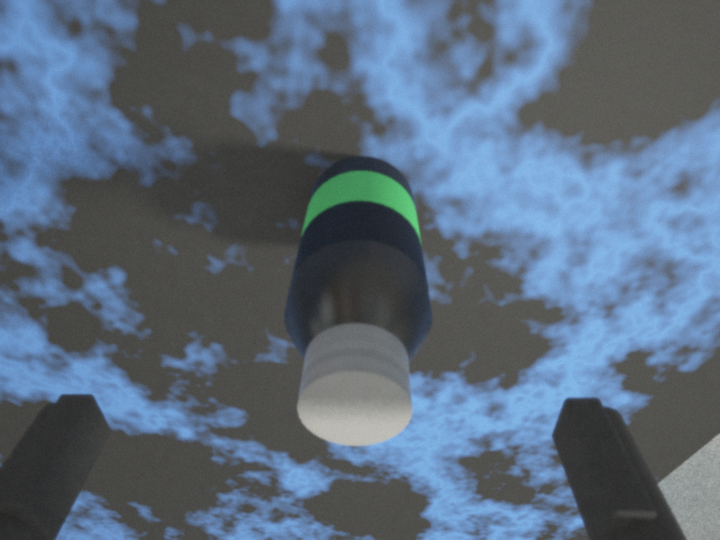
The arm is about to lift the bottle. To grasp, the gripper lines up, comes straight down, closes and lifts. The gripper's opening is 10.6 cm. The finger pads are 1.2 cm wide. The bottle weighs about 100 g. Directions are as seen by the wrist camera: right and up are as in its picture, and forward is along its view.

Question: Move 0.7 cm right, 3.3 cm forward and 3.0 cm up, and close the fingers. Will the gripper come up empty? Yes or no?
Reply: No

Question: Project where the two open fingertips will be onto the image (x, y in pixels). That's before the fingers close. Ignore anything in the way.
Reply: (184, 281) and (532, 282)

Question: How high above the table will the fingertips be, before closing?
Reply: 6.8 cm
